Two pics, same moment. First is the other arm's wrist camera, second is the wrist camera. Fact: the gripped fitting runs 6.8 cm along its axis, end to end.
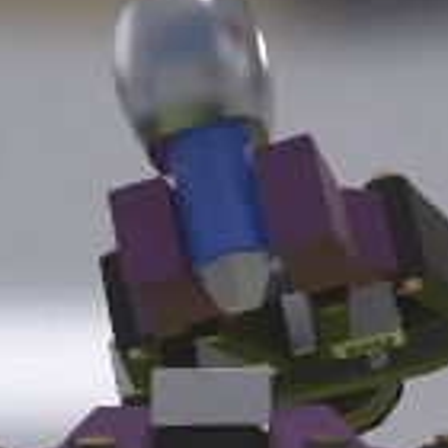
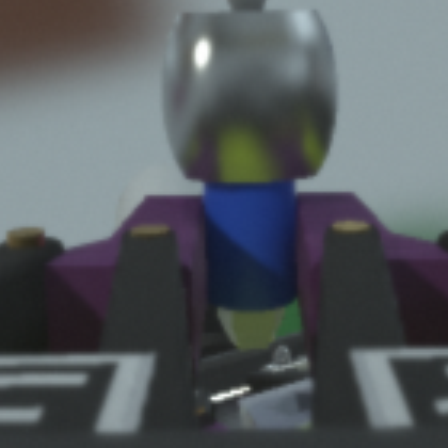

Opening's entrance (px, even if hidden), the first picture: x=211, y=372
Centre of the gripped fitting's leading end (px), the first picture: x=243, y=306
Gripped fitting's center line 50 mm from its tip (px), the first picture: x=183, y=29
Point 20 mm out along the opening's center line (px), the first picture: x=209, y=251
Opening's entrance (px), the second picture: x=303, y=399
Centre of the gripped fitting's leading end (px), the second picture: x=252, y=342
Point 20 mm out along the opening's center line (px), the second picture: x=274, y=278
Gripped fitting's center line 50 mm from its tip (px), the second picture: x=246, y=22
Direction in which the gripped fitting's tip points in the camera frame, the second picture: [0.02, 0.98, 0.19]
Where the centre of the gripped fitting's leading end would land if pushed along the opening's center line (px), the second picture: x=267, y=405
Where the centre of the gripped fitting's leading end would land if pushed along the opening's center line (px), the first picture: x=244, y=371
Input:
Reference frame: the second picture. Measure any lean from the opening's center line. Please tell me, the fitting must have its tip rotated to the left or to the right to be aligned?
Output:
To the right.
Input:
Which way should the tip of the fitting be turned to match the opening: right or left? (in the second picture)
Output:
Right
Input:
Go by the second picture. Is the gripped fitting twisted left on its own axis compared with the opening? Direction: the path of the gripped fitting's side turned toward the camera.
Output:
Yes
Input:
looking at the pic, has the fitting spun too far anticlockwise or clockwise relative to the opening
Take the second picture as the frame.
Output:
clockwise
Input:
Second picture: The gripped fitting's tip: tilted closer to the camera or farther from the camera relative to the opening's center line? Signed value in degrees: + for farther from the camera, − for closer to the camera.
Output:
5
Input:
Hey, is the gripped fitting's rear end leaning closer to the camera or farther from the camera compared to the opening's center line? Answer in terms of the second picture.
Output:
Closer
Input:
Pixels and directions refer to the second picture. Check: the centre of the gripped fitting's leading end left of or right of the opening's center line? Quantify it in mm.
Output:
Left, 6 mm
